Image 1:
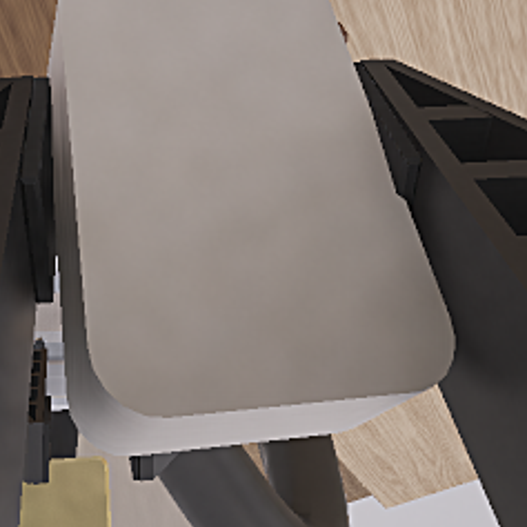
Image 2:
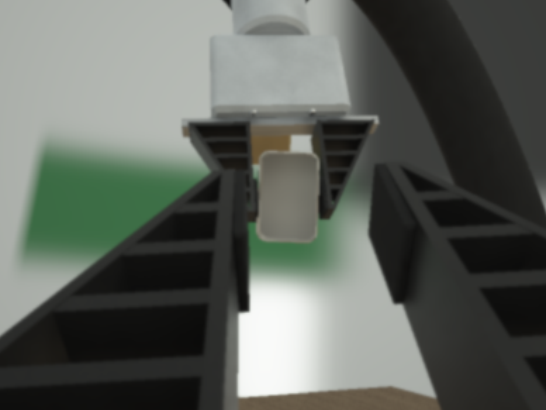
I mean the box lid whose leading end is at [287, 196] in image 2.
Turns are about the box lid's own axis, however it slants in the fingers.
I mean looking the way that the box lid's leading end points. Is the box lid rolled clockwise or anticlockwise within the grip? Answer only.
Anticlockwise
